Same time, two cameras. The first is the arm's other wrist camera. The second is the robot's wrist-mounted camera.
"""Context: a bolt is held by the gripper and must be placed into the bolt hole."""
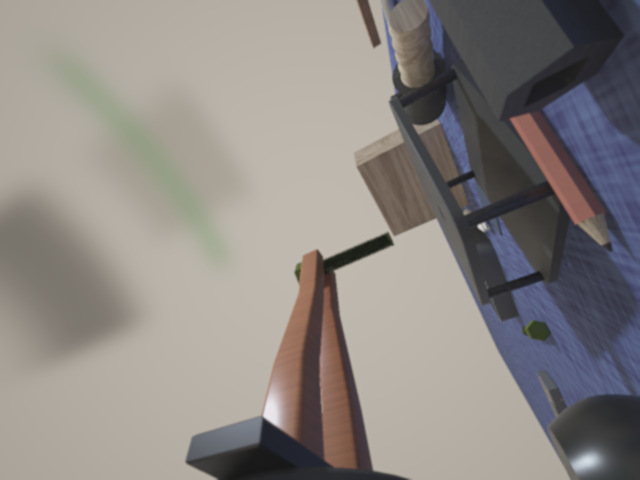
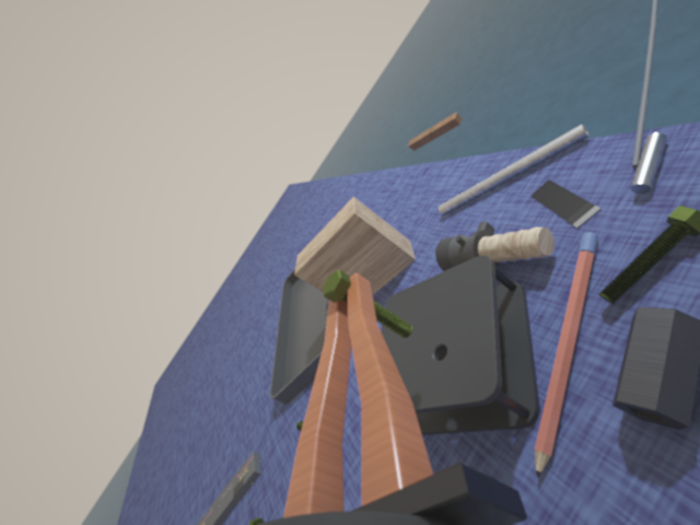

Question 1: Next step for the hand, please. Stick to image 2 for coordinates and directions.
It's lined up and straight, so slide it straight in.

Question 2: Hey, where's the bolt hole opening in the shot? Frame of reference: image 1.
(442, 216)

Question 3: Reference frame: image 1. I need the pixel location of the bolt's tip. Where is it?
(391, 238)

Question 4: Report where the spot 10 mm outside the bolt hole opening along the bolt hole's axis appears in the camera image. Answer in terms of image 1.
(421, 225)

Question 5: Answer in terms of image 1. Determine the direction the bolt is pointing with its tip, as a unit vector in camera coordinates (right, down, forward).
[0.86, -0.40, -0.30]

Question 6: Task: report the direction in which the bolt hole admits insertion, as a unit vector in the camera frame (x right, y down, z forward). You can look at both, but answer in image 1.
[0.86, -0.40, -0.30]

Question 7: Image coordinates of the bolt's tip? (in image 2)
(407, 331)

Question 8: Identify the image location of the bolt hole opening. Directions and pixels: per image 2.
(439, 352)

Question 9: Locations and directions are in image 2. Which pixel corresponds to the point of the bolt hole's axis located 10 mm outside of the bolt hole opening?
(427, 344)

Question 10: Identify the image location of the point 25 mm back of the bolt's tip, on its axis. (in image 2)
(371, 308)

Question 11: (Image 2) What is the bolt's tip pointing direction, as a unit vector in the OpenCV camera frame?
[0.76, 0.52, 0.39]

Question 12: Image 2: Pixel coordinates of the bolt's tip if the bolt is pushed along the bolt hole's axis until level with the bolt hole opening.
(439, 352)

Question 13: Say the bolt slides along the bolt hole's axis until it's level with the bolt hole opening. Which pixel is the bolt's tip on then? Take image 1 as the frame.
(442, 216)
